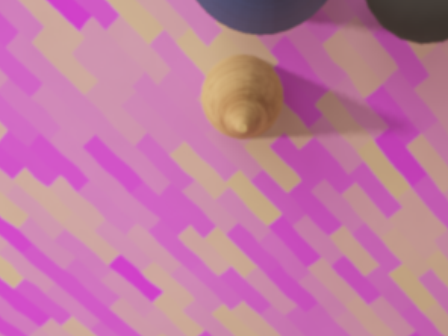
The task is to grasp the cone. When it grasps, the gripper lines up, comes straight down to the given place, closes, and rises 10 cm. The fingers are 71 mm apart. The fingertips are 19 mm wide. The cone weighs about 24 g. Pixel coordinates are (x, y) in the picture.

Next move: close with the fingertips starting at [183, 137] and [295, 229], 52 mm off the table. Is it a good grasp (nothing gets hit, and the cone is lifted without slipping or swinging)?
No.
